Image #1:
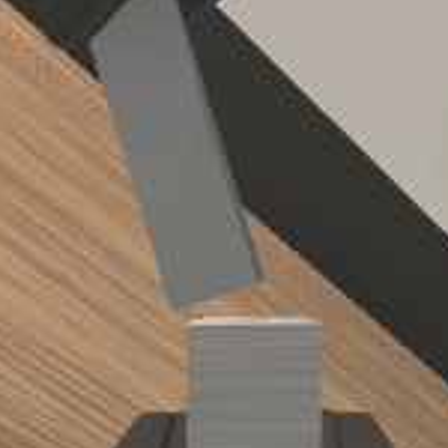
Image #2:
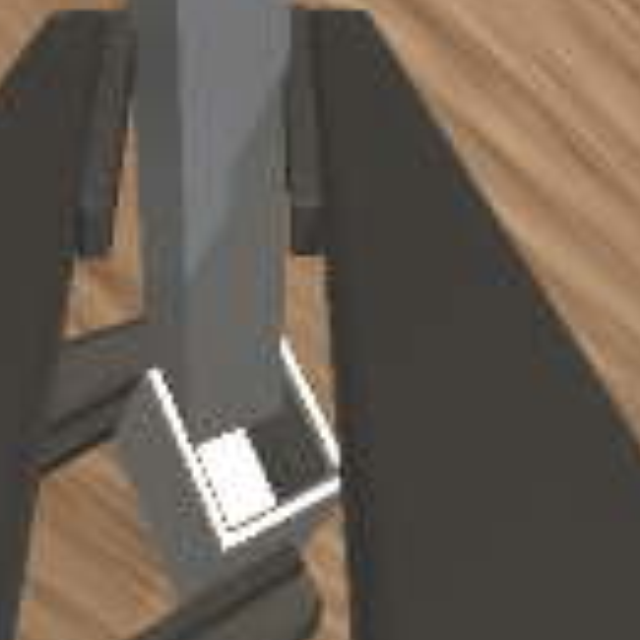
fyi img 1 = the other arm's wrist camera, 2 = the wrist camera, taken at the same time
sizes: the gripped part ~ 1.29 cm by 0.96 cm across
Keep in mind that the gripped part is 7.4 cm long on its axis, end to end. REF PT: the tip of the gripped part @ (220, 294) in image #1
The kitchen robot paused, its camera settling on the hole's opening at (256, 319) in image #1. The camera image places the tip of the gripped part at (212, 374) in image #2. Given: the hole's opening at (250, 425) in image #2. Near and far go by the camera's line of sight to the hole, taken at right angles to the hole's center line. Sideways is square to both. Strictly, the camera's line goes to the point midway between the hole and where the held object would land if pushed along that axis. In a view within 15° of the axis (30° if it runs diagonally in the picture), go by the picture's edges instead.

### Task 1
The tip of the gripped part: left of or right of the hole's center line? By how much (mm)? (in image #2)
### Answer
left, 6 mm

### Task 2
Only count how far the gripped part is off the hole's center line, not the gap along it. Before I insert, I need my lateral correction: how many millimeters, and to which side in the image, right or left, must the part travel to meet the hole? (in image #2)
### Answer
6 mm, right

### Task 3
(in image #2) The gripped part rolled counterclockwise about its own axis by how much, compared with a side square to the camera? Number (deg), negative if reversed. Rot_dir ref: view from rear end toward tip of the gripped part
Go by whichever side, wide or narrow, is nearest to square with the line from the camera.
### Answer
+21.0

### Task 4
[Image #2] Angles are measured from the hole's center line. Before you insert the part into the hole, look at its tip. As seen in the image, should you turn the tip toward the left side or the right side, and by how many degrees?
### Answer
The left side, 17.4 degrees

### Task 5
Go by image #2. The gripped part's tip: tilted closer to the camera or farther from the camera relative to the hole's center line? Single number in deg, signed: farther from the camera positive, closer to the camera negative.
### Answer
-6.4

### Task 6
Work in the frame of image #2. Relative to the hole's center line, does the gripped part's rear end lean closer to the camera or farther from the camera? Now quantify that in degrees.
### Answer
farther, 6.4 deg

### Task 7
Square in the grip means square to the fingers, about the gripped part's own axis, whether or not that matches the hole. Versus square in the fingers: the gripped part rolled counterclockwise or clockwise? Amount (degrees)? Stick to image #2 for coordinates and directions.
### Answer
counterclockwise, 22.9 deg
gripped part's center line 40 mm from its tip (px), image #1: (138, 35)
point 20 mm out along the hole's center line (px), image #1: (257, 183)
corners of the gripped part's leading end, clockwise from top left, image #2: (145, 337), (232, 303), (282, 411), (191, 449)
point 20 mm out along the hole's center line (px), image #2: (294, 355)
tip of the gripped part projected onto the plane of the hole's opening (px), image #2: (205, 386)
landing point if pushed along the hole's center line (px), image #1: (219, 319)
